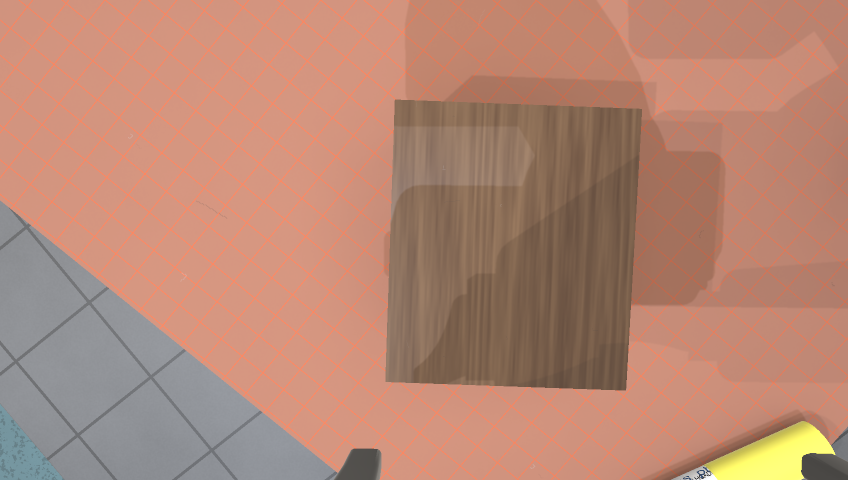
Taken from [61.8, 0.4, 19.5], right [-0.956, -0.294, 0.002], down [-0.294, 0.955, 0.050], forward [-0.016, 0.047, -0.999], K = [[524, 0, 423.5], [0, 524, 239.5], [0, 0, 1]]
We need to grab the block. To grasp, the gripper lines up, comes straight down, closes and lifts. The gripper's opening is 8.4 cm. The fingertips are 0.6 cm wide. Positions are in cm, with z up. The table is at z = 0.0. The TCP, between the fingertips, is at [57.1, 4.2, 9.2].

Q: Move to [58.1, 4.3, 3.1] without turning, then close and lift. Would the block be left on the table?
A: Yes.

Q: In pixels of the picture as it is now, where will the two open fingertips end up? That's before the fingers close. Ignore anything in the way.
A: [364, 361] and [628, 364]

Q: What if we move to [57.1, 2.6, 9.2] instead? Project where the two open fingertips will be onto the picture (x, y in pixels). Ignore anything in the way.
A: [402, 385] and [825, 389]

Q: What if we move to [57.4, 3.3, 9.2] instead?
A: [378, 412] and [800, 417]
